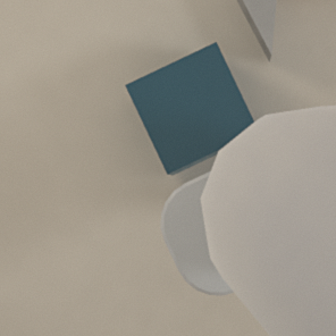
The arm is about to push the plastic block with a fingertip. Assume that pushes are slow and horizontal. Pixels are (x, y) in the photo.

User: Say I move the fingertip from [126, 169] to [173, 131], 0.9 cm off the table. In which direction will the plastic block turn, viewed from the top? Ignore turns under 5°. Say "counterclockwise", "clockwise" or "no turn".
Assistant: no turn
